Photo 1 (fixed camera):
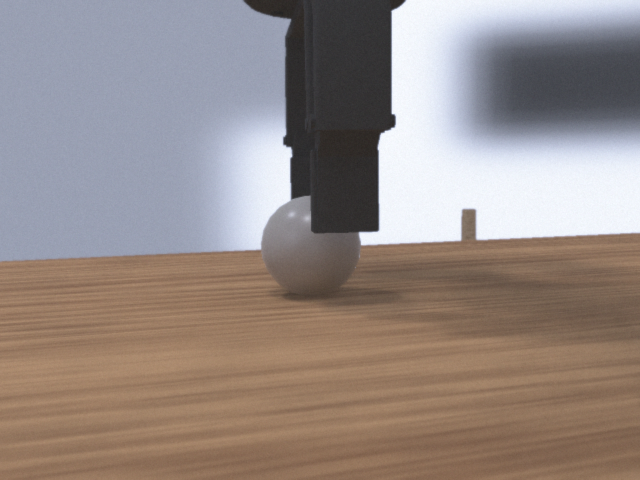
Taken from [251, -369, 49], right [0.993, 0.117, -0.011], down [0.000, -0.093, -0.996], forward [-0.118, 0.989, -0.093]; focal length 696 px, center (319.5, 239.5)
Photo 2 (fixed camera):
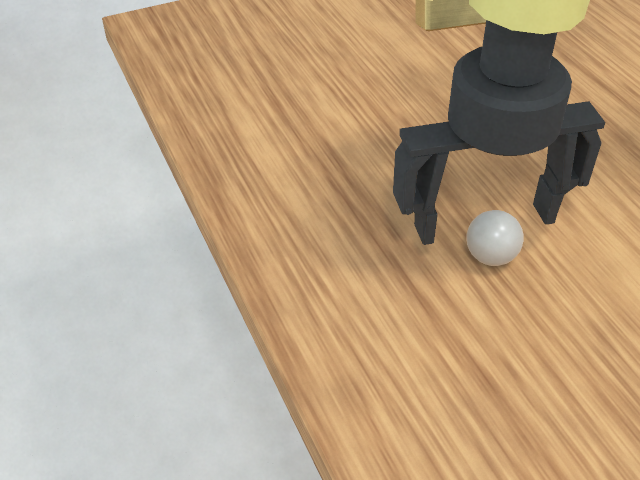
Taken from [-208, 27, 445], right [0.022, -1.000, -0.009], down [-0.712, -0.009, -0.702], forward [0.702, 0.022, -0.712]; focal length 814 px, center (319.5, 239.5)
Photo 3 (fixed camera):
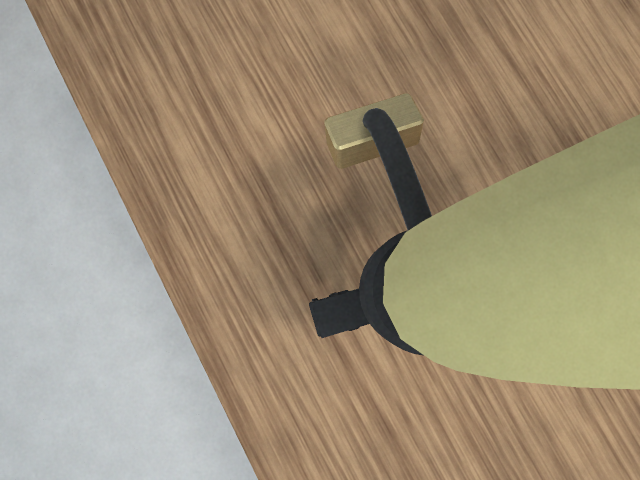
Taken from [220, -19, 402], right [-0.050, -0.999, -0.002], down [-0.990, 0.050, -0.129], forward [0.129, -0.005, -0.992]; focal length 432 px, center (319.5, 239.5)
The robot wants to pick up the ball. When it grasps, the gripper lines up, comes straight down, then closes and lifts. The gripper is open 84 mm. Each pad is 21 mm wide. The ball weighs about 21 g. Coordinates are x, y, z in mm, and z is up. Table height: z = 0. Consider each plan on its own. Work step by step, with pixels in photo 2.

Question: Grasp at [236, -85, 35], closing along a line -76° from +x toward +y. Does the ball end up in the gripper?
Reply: Open fingertips: [435, 211] and [543, 194]
Their height above the table: 35 mm
Way in: clear.
The fingers overlap it by 2 mm from their tips.
They meet a corner or a slope.
That's too steep for friction to hold.
Answer: No.

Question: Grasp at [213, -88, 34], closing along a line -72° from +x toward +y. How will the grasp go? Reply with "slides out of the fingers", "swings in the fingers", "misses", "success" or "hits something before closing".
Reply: Open fingertips: [443, 238] and [550, 213]
Their height above the table: 34 mm
Way in: clear.
The fingers overlap it by 7 mm from their tips.
They meet a corner or a slope.
That's too steep for friction to hold.
Answer: slides out of the fingers

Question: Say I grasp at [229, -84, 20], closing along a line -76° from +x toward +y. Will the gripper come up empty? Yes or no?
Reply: Open fingertips: [433, 232] and [540, 215]
Their height above the table: 20 mm
Way in: clear.
The fingers overlap it by 20 mm from their tips.
Width at the pads: 39 mm
Once gripped, the pads press on it about 10° from head-on.
Weight: about 21 g
Center of mass: [494, 237], 12 mm horizontally from the middle of where it's gripped
The pads can hold that.
Answer: No

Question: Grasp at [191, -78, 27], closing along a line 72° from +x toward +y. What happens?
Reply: Open fingertips: [429, 240] and [547, 268]
Their height above the table: 27 mm
Way in: clear.
The fingers overlap it by 7 mm from their tips.
They meet a corner or a slope.
That's too steep for friction to hold.
Answer: It slips out as the fingers close.
